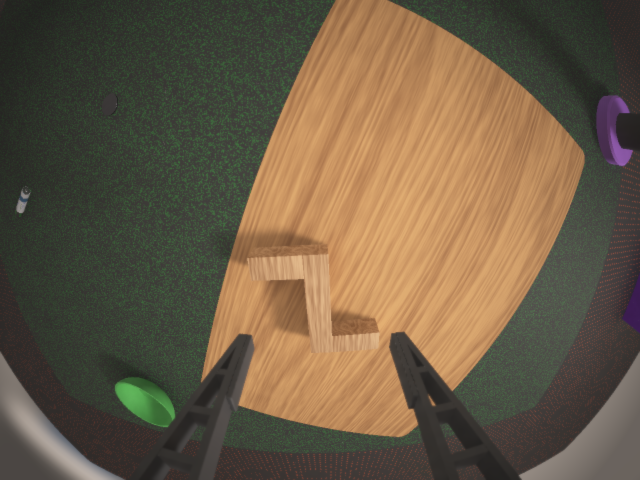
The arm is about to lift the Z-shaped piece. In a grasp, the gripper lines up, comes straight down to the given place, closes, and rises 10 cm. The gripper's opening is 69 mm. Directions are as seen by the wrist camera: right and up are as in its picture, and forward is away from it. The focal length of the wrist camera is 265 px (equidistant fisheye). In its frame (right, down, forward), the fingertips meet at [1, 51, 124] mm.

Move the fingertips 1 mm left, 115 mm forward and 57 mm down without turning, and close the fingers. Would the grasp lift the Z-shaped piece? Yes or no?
No

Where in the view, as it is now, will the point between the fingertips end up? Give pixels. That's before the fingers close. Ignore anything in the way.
[319, 352]

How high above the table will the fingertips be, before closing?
9 mm

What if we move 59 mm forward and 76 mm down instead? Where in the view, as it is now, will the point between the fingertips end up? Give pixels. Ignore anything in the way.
[321, 400]

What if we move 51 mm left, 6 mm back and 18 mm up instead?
[217, 309]

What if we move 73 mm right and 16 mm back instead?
[470, 343]

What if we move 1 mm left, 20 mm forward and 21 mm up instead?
[320, 294]
